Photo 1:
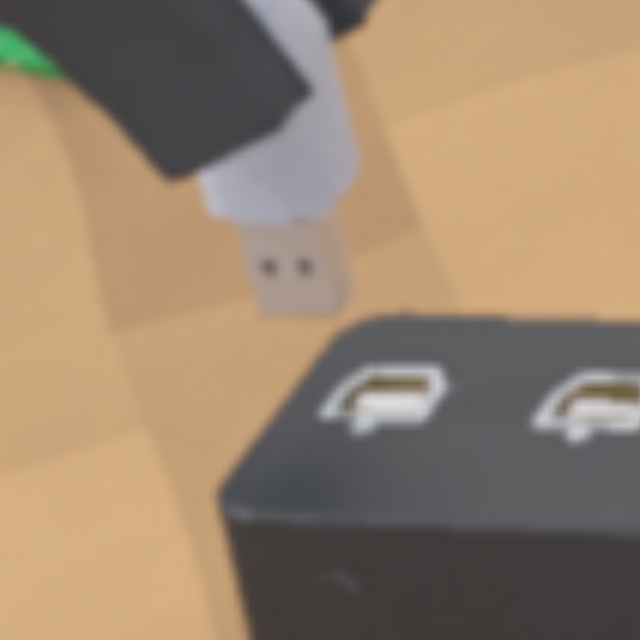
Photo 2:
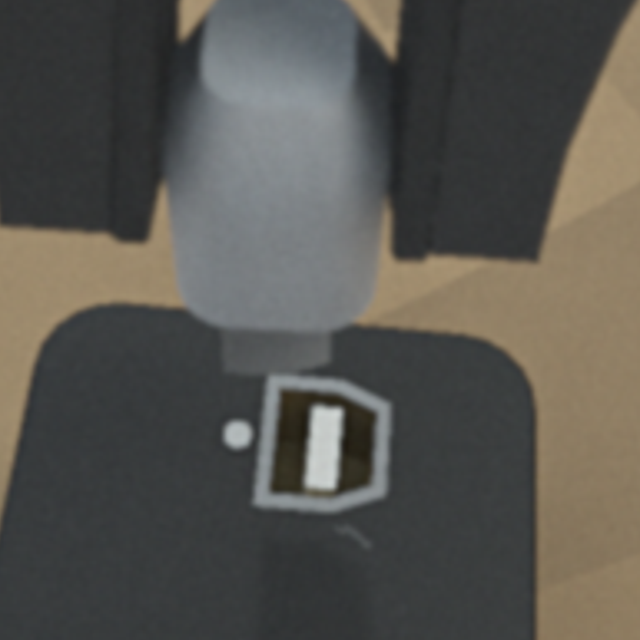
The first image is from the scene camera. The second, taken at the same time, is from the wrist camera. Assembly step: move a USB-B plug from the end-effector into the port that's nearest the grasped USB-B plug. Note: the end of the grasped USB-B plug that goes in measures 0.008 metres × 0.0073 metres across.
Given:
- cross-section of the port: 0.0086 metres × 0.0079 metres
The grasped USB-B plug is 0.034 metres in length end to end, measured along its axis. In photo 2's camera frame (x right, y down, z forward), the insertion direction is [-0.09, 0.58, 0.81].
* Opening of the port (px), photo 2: [324, 443]
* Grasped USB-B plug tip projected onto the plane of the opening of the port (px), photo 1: [338, 414]
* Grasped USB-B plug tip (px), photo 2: [280, 325]
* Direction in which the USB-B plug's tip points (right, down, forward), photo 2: [-0.06, 0.60, 0.80]
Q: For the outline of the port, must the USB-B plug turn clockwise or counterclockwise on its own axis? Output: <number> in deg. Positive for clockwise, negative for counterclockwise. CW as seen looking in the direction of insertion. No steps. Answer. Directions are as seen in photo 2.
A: 1.8
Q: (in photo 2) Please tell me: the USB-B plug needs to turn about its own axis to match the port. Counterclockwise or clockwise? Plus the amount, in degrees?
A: 1.8° clockwise
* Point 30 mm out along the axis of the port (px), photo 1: [331, 122]
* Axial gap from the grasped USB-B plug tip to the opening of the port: 13.1 mm
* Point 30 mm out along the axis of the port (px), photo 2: [353, 266]
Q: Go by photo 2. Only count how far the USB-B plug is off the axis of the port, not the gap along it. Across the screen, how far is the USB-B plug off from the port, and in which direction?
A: 4.3 mm to the left
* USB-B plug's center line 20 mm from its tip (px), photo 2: [280, 179]
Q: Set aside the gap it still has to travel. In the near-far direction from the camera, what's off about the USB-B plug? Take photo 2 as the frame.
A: It's too far from the camera.
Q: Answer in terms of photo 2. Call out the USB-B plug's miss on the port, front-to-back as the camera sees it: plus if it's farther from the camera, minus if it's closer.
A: +3.5 mm
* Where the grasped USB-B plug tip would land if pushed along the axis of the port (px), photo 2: [274, 395]
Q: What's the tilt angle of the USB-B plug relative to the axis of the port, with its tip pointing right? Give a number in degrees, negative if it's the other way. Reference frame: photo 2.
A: 2.1
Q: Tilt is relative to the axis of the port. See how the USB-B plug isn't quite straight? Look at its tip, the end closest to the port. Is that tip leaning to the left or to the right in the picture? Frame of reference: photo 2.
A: Right
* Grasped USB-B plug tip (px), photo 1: [312, 297]
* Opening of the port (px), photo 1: [388, 393]
